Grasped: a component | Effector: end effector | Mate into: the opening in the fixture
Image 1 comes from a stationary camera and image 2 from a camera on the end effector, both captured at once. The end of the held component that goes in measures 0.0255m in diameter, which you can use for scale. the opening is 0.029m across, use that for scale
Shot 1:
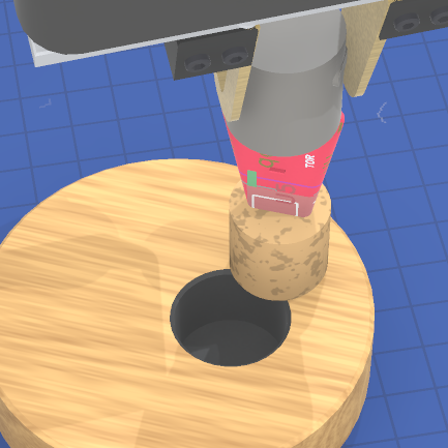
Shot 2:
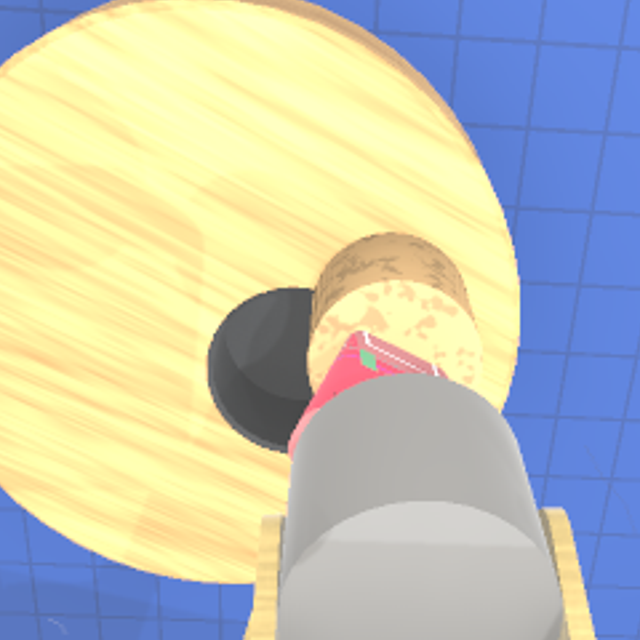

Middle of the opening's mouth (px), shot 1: [230, 317]
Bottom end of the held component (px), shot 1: [278, 263]
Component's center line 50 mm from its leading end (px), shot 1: [282, 135]
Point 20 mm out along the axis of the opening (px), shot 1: [230, 268]
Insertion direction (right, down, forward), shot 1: [0.03, 0.61, 0.79]
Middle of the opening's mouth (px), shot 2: [296, 374]
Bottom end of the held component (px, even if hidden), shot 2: [390, 307]
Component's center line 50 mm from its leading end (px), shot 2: [403, 449]
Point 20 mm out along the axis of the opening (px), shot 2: [291, 426]
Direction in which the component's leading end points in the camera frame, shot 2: [-0.02, -0.54, 0.84]
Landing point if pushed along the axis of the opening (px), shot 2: [389, 303]
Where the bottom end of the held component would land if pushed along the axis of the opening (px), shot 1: [278, 267]
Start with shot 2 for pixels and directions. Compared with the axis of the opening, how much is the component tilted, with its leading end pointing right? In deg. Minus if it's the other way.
0.0
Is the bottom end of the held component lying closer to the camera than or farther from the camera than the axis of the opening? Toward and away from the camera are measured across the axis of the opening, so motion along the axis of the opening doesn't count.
Closer
